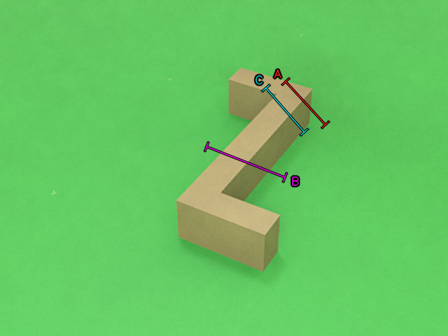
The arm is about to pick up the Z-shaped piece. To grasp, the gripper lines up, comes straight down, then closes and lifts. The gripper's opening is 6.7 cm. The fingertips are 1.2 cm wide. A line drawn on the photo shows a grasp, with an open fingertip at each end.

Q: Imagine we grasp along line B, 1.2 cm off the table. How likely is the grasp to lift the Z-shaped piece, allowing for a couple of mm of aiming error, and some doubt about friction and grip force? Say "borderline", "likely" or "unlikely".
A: likely
